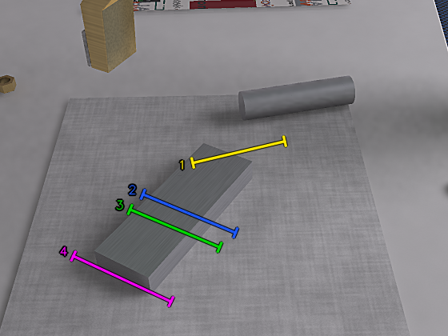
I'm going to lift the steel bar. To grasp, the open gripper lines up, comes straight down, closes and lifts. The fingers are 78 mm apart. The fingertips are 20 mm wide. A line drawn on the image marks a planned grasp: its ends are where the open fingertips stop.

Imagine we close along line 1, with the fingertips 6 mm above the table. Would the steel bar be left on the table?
Yes
